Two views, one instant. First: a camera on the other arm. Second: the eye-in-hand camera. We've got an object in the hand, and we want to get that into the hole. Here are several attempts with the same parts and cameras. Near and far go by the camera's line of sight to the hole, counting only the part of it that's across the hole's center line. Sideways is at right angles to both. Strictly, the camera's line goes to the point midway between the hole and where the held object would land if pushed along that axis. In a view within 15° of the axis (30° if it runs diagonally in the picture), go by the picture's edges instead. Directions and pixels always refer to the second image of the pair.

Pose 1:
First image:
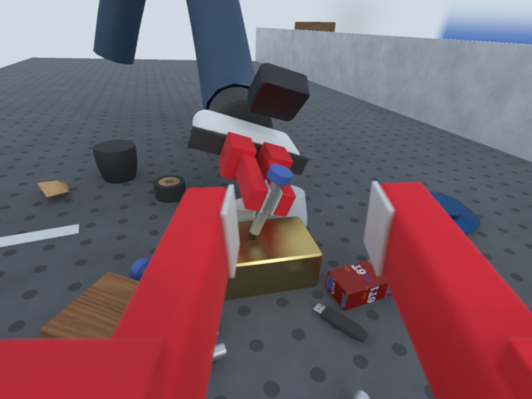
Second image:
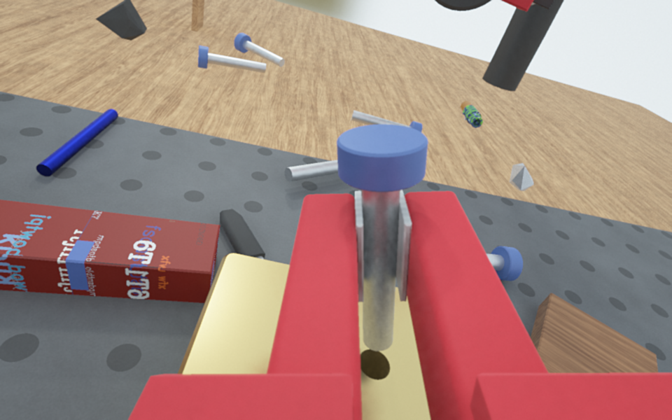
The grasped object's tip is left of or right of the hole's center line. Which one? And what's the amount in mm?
Left, 2.6 mm

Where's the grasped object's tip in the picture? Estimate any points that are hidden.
[377, 338]

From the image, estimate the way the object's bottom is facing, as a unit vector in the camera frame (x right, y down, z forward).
[0.04, 0.86, 0.50]

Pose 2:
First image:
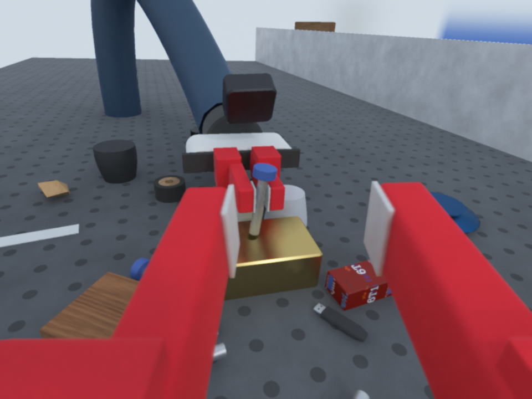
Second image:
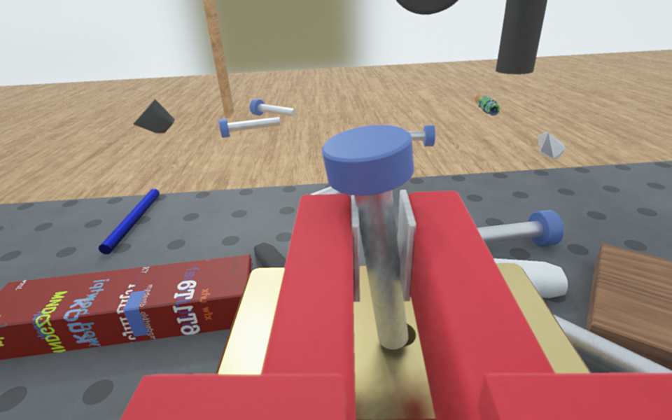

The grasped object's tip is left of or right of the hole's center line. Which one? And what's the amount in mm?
Left, 1.8 mm

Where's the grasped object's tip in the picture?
[393, 336]

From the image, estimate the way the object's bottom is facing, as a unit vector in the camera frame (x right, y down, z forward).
[0.17, 0.85, 0.51]

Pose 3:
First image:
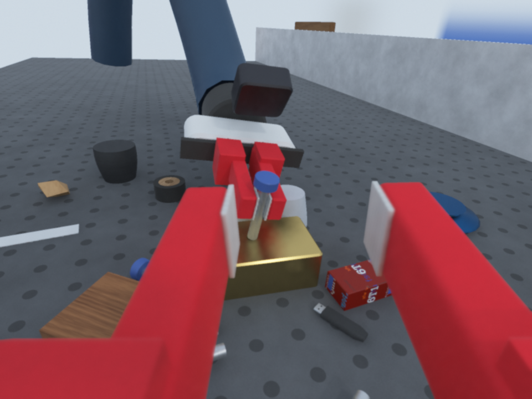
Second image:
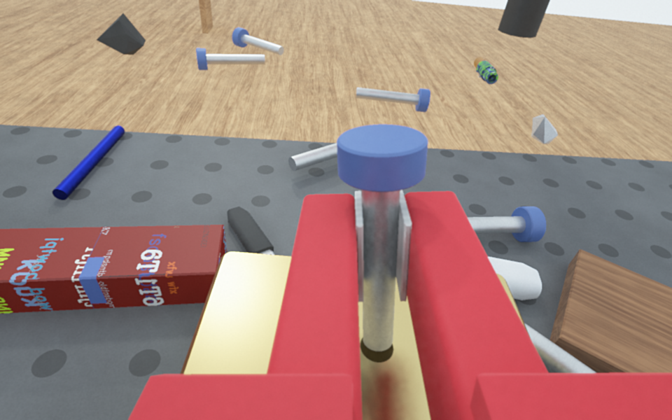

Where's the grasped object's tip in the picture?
[377, 338]

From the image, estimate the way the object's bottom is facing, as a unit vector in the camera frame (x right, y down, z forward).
[0.04, 0.86, 0.50]

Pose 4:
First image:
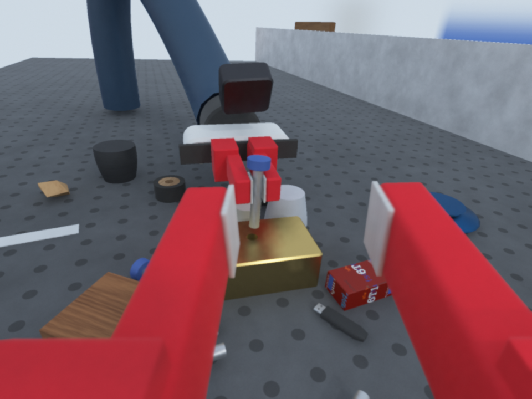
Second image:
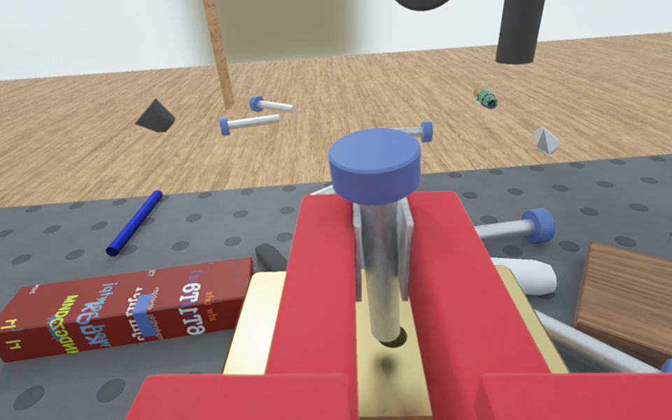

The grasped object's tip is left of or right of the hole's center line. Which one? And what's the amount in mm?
Left, 1.9 mm

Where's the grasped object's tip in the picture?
[385, 329]

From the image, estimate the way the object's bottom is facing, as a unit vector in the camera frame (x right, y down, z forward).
[0.12, 0.80, 0.59]
